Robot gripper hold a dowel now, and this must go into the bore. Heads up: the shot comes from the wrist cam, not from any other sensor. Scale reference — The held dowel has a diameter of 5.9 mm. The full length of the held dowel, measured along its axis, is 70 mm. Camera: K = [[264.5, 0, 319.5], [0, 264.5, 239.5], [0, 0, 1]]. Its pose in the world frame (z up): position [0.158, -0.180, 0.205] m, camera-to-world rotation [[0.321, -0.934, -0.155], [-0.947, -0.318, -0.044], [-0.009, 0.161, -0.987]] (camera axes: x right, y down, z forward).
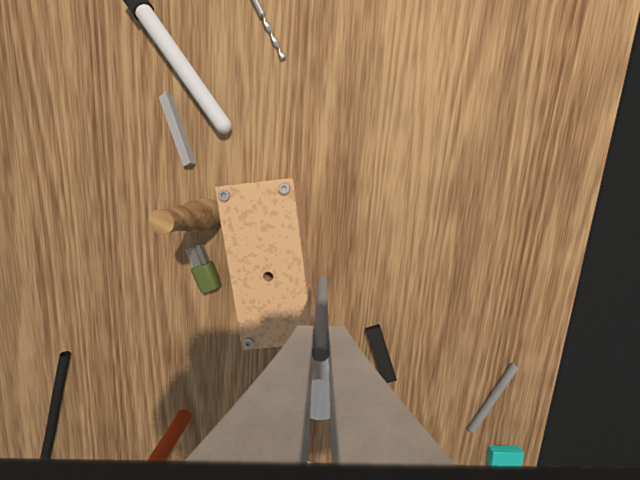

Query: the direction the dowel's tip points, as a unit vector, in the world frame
[0.04, 0.00, -1.00]
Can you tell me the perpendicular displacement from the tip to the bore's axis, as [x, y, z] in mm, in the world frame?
[-10.3, 31.8, 0.0]
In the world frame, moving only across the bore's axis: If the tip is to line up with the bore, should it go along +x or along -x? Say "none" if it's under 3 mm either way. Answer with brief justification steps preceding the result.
Move right ≈ -31.8 mm, along [0.00, -1.00, 0.00]
Move farther from the camera ≈ 10.3 mm, along [-1.00, 0.00, 0.00]
x: -31.8 × 0.0 + 10.3 × -1.0 = -10.3 mm
Answer: -x
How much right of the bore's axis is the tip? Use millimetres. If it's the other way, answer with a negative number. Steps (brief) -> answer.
Tip at (322, 280), bore at (267, 277)
Gap along the axis ≈ 5.5 mm
Pushed straight in, it lands at (322, 277)
Its miss has a component of 51.9 px right
Scale that way ≈ 1.63 px/mm
Offset = 51.9 / 1.63 = 31.8 mm
Answer: 31.8
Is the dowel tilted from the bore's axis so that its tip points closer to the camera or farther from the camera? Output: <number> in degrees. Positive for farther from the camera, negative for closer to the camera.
-2
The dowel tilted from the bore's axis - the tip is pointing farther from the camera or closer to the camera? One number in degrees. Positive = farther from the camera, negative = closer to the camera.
-2
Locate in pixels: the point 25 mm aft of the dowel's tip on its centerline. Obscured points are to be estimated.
(321, 298)
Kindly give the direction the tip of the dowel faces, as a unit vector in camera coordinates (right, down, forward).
[0.02, -0.20, 0.98]
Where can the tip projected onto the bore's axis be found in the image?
(266, 279)
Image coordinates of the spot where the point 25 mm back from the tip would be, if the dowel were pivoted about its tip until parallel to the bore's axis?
(322, 296)
